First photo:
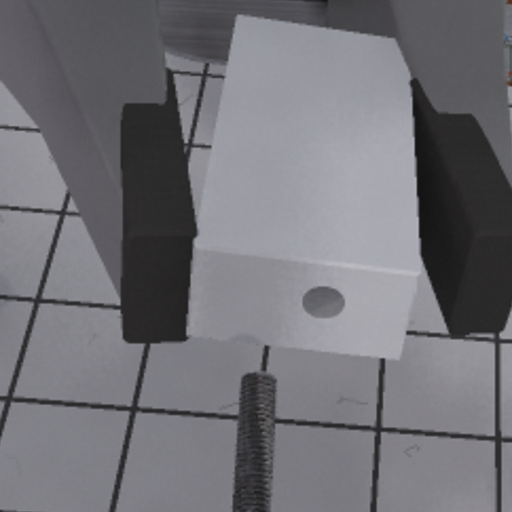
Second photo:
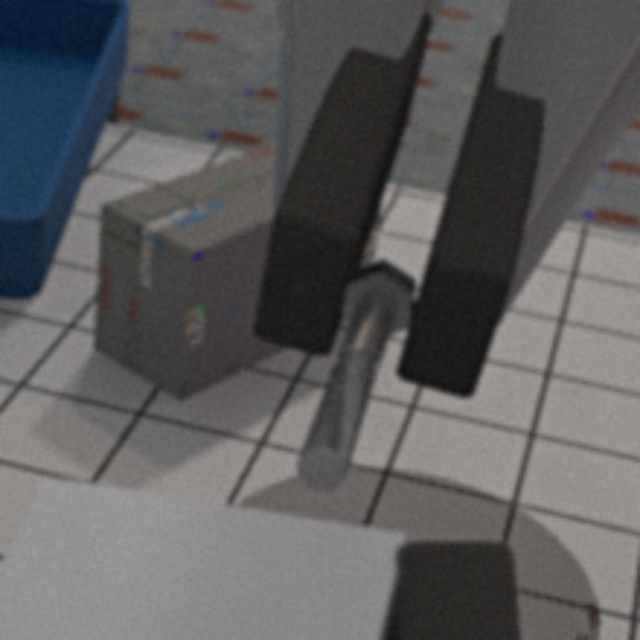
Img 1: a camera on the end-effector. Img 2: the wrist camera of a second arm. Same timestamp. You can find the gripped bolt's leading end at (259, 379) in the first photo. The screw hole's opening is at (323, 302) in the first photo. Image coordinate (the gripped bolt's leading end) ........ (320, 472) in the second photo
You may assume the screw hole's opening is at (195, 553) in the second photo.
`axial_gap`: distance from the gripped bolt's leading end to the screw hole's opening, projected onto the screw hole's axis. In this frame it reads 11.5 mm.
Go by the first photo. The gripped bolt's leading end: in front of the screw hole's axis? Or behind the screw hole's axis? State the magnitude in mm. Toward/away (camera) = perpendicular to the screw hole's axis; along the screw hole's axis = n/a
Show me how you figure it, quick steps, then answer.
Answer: The first photo: tip at (259, 379), screw hole at (323, 302)
The second photo: tip at (320, 472), screw hole at (195, 553)
Let g be the gap along the axis, d the offset away from the first photo's camera, and s the offset to the right in the first photo
s ≈ -6.5 mm
In the first photo it looks 8.7 mm out along the axis: 0.66 g + 0.75 d + 0.03 s = 8.7
In the second photo it looks 9.0 mm out along the axis: 0.79 g - 0.59 d - 0.15 s = 9.0
Solving: g = 11.5 mm, d = 1.8 mm
=> behind, 1.8 mm

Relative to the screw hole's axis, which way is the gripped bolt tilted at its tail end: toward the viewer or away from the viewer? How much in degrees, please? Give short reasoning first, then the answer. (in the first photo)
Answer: If it were straight, the gripped bolt would be seen about 45° from end-on
It's seen about 59° from end-on
Its tail end leans 59 - 45 = 14° away from the viewer, so its tip points toward the viewer
=> away, 14°

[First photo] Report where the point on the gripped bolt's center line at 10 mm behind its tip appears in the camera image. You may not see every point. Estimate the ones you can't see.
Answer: (254, 462)

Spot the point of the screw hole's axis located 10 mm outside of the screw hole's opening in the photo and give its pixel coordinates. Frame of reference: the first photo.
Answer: (320, 362)

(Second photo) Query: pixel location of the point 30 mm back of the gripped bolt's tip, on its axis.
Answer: (380, 297)

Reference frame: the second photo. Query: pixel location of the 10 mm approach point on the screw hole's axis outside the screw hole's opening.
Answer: (233, 453)

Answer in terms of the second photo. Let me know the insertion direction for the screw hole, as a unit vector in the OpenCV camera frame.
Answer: [-0.20, 0.60, -0.77]

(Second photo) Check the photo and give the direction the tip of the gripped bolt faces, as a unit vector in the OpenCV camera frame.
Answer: [-0.15, 0.41, -0.90]

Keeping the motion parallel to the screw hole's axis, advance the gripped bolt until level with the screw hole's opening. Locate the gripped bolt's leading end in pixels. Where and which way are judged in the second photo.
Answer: (283, 587)

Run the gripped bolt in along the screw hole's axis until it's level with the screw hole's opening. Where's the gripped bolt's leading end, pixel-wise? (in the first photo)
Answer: (266, 310)

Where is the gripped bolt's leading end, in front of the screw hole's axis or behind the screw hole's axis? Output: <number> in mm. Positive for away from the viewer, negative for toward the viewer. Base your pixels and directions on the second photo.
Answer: +0.4

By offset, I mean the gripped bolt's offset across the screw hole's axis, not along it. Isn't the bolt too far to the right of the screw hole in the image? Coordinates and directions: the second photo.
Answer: Yes
